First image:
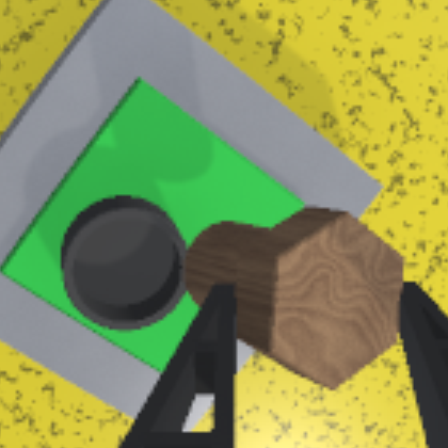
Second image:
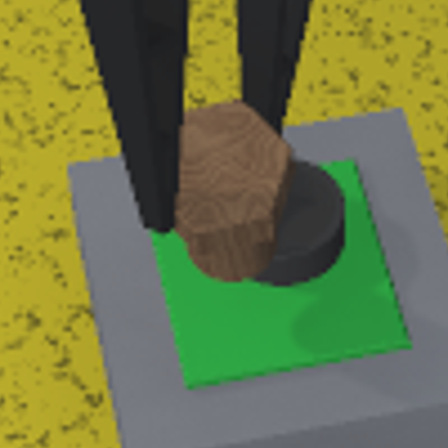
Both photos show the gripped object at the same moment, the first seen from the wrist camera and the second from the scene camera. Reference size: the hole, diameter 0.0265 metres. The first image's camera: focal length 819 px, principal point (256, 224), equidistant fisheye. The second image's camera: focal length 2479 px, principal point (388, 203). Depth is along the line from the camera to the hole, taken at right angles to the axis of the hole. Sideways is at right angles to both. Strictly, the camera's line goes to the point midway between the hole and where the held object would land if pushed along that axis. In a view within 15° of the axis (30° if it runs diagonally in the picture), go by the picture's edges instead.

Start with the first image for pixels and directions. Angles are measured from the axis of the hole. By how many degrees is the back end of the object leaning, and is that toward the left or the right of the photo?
17°, toward the right.
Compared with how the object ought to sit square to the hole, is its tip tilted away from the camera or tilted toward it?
Away from the camera
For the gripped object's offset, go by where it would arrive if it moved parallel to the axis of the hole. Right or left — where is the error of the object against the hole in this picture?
Right
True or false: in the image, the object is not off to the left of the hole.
True
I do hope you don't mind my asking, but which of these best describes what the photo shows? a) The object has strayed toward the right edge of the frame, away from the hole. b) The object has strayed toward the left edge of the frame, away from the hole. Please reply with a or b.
a
